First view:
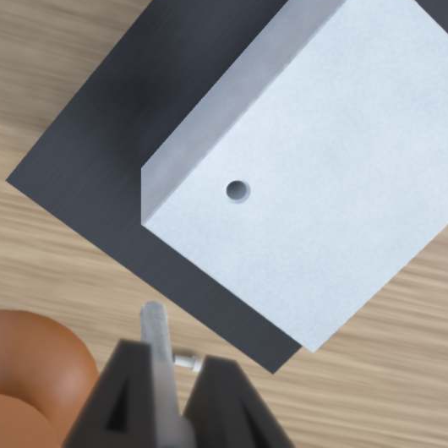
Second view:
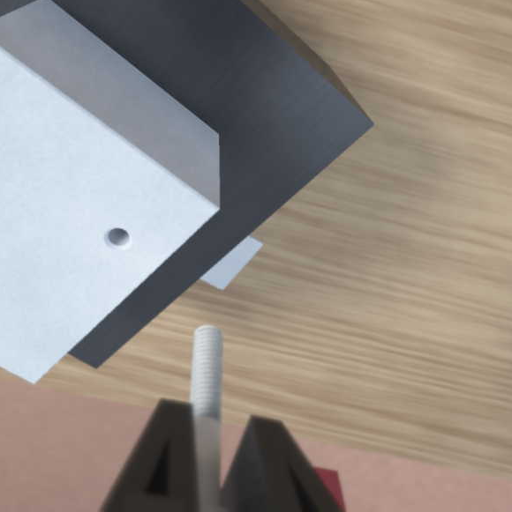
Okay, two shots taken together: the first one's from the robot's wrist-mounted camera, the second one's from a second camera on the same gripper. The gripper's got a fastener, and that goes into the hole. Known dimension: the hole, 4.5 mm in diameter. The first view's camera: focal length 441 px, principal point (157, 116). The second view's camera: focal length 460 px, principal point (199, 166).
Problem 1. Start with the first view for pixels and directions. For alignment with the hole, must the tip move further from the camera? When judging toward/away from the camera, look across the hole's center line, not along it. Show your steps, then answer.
The first view: tip at (153, 312), hole at (237, 191)
The second view: tip at (208, 333), hole at (118, 239)
Let g be the gap along the axis, d the offset away from the first view's camera, and s the offset to the right in the first view
s ≈ -19.6 mm
In the first view it looks 10.0 mm out along the axis: 0.44 g + 0.87 d + 0.21 s = 10.0
In the second view it looks 9.1 mm out along the axis: 0.63 g - 0.65 d + 0.42 s = 9.1
Solving: g = 29.1 mm, d = 1.5 mm
So: no

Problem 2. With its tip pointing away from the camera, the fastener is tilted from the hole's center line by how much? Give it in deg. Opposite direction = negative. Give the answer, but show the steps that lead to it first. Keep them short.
Tip at (153, 312)
20 mm back along its center line: (162, 426)
If it were straight, that would be at (158, 438)
The difference has a component of 10.0 px nearer to the camera
At about 7.79 px/mm, that's 10.0 / 7.79 = 1.3 mm
Its rear end leans asin(1.3 / 20) = 4° that way, so its tip points further from the camera
So: +4

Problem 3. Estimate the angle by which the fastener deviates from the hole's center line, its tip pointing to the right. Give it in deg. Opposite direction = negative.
-2
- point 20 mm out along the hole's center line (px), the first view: (262, 238)
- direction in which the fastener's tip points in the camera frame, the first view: [-0.06, -0.16, 0.99]
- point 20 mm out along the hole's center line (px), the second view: (95, 314)
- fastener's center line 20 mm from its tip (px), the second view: (201, 500)
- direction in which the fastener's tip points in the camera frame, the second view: [0.05, -0.54, 0.84]
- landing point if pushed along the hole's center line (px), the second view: (210, 213)
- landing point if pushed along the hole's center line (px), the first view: (149, 221)
